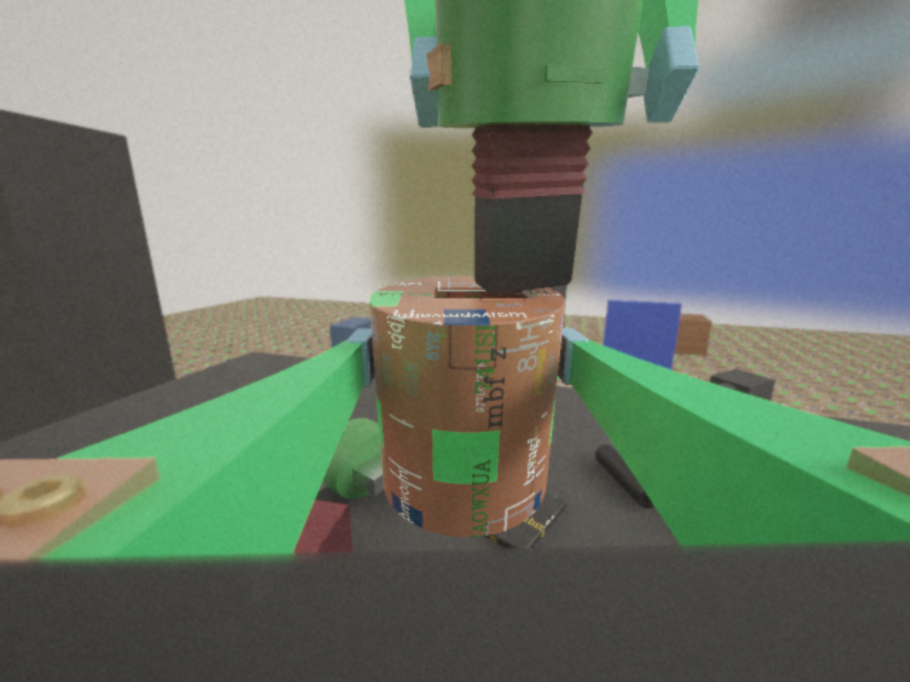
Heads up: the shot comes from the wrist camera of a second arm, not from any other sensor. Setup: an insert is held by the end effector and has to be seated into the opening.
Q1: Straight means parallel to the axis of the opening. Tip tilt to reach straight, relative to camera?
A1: 6° toward the camera.
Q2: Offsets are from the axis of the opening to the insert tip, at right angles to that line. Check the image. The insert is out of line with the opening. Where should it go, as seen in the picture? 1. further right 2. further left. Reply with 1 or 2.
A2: 2
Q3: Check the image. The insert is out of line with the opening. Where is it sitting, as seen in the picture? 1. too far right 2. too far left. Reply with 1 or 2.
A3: 1
